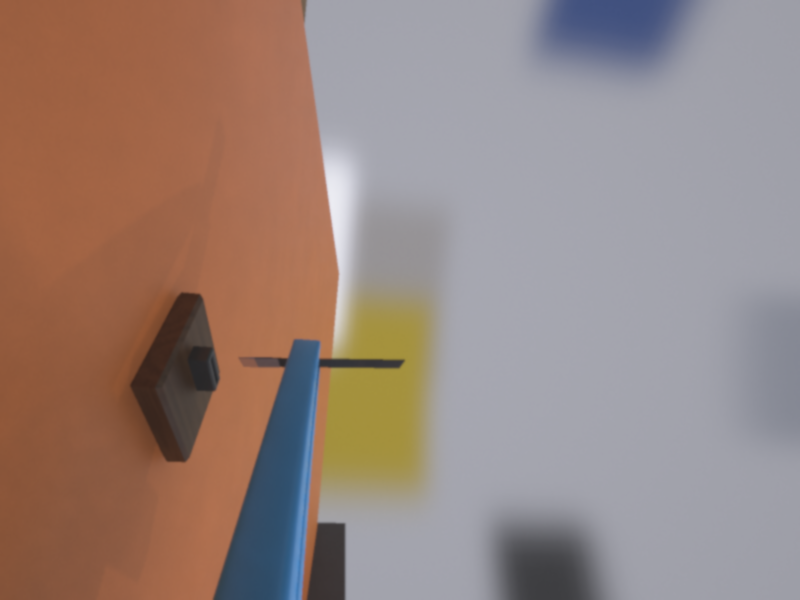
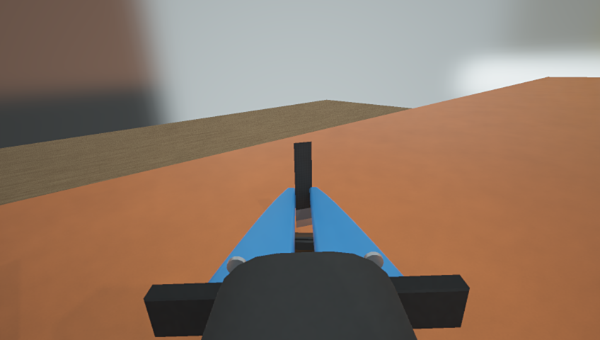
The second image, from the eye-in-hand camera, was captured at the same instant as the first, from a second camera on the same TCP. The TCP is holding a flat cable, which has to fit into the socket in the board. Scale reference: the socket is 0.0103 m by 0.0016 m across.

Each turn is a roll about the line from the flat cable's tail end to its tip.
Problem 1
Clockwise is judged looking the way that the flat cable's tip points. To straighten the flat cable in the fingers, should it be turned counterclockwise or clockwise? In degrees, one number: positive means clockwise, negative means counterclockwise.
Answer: 19
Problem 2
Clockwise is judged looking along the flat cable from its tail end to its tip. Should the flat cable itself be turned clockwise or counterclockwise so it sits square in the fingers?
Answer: Clockwise
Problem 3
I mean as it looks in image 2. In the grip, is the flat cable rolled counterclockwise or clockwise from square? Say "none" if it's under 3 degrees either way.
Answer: Counterclockwise
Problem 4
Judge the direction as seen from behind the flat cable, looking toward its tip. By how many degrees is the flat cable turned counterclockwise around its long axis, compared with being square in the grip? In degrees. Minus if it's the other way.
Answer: 19
